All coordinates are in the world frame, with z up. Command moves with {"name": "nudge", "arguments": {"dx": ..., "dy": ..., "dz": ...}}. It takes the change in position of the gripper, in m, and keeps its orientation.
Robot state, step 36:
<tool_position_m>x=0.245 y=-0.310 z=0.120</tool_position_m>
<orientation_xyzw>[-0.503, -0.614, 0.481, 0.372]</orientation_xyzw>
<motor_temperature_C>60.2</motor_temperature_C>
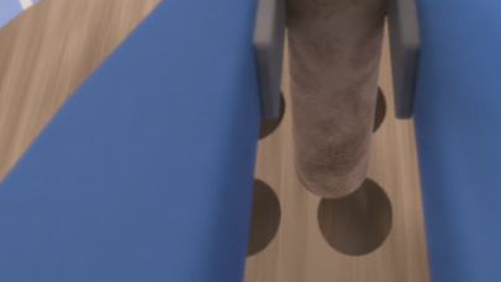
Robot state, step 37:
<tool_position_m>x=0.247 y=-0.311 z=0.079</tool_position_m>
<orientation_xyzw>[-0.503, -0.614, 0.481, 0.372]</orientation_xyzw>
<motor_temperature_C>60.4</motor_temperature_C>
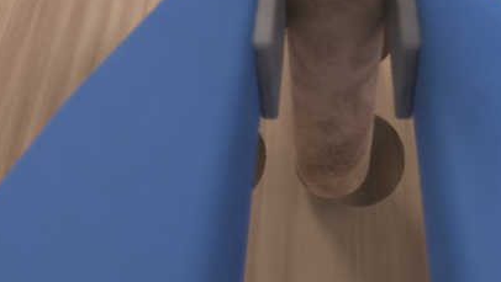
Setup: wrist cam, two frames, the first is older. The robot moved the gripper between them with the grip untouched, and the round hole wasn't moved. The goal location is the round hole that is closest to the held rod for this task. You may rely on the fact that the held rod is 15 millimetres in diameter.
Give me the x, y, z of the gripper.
x=0.247 y=-0.311 z=0.079
